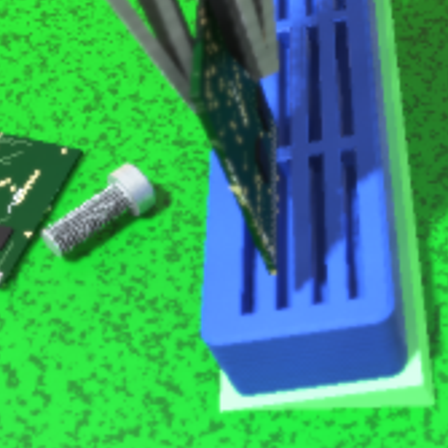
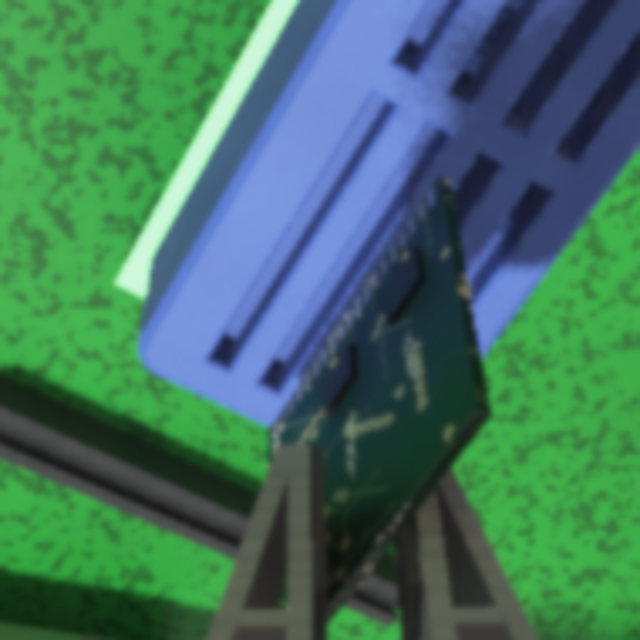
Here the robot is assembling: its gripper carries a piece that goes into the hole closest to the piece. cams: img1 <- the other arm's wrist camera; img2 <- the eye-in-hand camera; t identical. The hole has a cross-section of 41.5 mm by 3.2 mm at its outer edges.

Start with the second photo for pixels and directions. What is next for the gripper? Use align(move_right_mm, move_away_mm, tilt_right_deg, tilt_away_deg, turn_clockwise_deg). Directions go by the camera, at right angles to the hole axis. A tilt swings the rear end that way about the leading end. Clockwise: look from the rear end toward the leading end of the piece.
align(-0.3, -0.4, 0, 0, 0)

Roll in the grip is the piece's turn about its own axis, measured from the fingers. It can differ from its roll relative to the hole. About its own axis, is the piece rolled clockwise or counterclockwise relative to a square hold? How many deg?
clockwise, 30 degrees
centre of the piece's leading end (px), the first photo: [273, 198]
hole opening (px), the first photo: [283, 228]
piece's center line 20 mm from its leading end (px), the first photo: [246, 129]
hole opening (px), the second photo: [349, 267]
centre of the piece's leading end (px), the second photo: [354, 311]
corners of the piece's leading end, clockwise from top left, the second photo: [438, 176], [450, 182], [279, 432], [268, 427]
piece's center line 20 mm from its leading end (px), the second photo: [359, 404]
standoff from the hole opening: 10.4 mm
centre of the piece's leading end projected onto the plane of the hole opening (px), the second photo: [351, 270]
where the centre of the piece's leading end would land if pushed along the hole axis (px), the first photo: [285, 229]
